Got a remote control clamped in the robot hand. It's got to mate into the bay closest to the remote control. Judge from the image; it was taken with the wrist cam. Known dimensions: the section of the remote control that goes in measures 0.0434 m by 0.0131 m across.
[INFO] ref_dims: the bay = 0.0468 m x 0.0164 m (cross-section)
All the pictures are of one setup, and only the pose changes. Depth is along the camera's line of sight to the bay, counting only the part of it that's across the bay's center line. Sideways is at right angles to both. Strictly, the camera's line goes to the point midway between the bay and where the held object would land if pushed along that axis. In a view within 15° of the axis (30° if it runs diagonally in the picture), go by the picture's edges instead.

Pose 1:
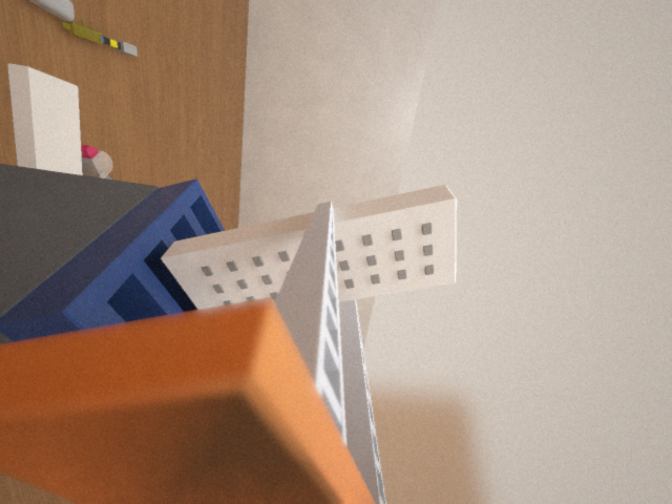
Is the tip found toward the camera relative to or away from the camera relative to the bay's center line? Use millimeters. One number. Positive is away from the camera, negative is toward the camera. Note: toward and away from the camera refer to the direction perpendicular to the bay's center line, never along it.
0.0
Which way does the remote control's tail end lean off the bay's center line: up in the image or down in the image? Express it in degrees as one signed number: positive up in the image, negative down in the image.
0.0
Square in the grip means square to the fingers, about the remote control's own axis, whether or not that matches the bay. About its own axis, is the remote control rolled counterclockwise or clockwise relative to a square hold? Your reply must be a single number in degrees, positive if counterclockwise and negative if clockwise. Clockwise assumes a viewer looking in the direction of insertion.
0.0
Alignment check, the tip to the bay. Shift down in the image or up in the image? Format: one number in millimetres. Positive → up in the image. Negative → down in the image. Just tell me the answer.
0.0
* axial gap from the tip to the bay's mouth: 5.7 mm

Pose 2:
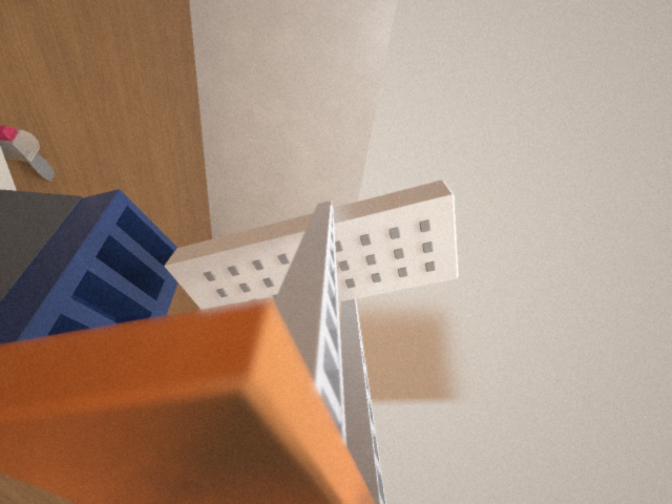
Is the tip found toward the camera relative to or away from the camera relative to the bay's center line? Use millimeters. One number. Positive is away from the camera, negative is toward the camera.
-6.0
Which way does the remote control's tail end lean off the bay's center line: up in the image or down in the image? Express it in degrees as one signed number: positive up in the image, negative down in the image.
+2.1
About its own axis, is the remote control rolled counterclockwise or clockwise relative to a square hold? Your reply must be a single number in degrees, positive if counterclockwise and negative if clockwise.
+1.4
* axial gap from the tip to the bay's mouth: 51.7 mm

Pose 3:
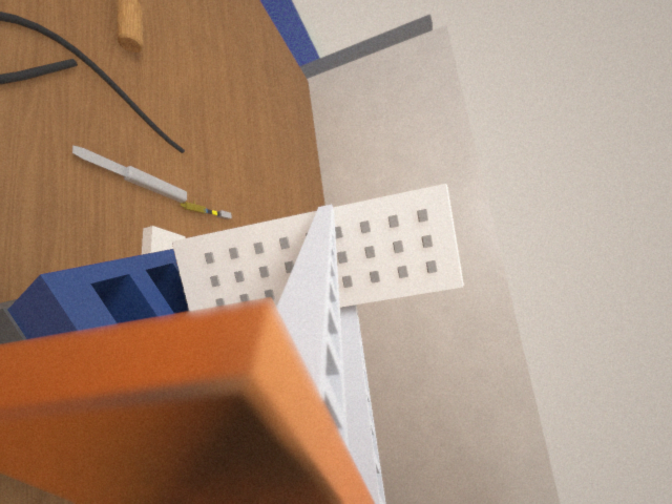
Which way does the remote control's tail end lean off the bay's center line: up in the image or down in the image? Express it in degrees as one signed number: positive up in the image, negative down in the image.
-24.7
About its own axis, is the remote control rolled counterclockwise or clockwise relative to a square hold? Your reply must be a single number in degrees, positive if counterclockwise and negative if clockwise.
-30.0
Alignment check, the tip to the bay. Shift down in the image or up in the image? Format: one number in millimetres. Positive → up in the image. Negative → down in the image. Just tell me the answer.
-6.5
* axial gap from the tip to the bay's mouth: 9.9 mm

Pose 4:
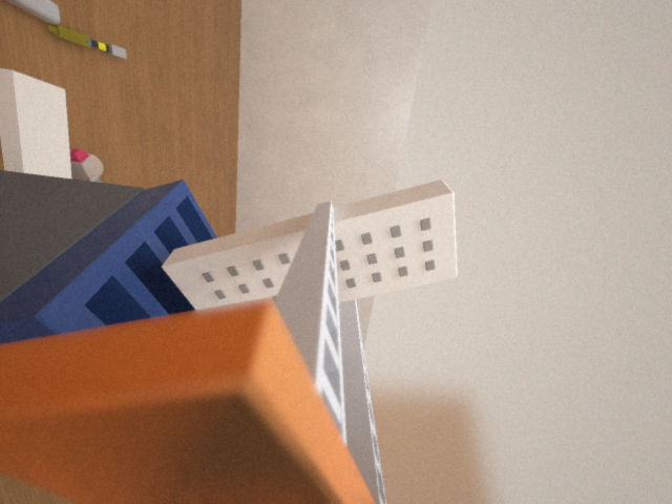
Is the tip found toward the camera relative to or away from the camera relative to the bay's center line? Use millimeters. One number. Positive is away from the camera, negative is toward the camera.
+2.9
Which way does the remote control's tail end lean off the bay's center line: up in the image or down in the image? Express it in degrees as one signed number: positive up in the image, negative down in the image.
+1.6
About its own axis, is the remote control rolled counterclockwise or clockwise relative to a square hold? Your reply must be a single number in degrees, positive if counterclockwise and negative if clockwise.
0.0
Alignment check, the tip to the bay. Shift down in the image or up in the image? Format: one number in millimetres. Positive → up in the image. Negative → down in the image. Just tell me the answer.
+4.2
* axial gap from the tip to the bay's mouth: 11.8 mm

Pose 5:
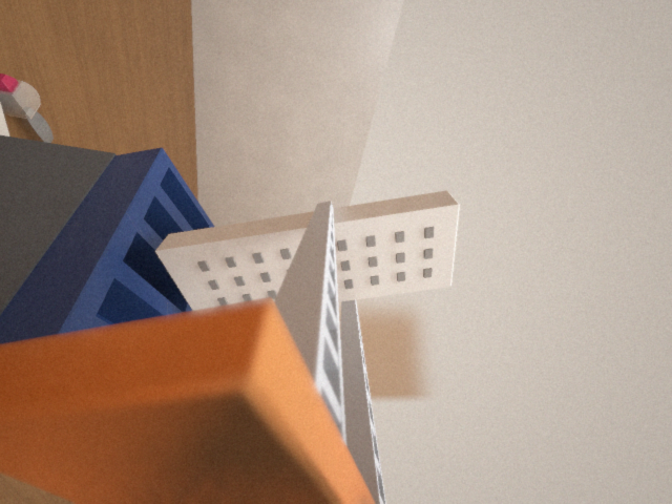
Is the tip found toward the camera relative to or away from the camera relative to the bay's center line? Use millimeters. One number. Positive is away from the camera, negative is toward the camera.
-2.7
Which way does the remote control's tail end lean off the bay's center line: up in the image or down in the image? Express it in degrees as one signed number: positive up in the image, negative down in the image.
0.0
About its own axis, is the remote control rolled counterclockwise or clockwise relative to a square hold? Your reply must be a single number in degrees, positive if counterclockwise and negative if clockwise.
+0.1
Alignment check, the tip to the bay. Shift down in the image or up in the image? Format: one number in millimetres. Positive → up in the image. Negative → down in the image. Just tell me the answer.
+3.1
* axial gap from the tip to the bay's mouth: 11.6 mm

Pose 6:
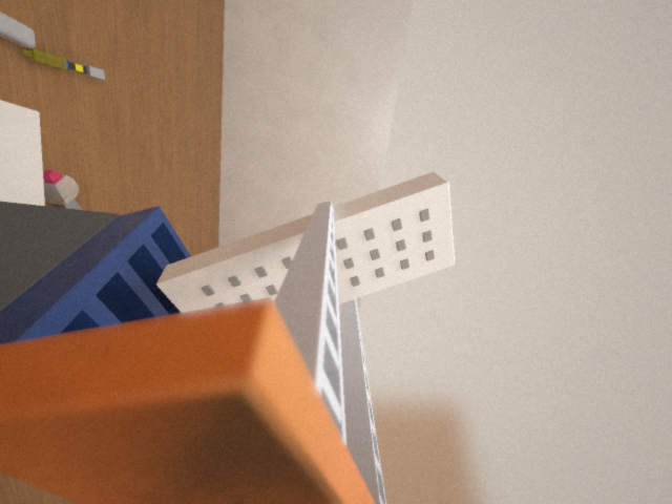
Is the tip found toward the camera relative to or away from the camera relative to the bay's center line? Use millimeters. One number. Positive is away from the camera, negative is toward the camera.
-3.7
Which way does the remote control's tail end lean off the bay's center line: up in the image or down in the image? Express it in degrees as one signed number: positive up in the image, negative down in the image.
+6.6
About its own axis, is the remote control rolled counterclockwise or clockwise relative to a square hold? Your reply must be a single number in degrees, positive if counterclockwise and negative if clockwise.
-0.2
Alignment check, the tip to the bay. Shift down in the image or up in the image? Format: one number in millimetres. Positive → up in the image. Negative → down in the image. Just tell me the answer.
+0.7
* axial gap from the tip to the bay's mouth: 28.6 mm
